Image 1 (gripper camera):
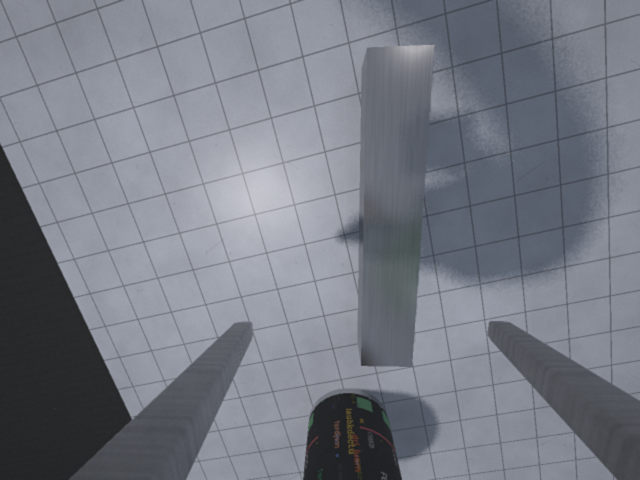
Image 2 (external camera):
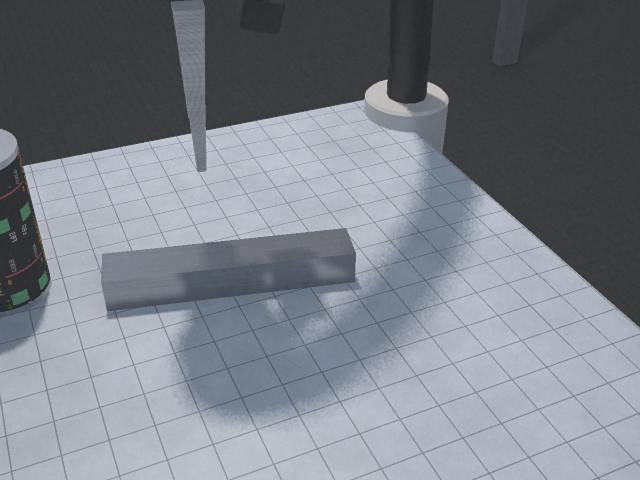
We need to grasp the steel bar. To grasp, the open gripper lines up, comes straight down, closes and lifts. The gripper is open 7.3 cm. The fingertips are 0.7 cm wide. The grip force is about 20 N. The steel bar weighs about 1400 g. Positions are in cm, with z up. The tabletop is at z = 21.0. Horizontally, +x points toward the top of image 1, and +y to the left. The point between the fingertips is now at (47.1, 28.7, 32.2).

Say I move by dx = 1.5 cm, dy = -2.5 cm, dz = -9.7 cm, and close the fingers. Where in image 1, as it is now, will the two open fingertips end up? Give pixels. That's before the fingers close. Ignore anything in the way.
(332, 227) and (448, 225)

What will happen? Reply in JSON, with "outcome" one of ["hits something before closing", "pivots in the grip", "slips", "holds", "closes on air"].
{"outcome": "holds"}
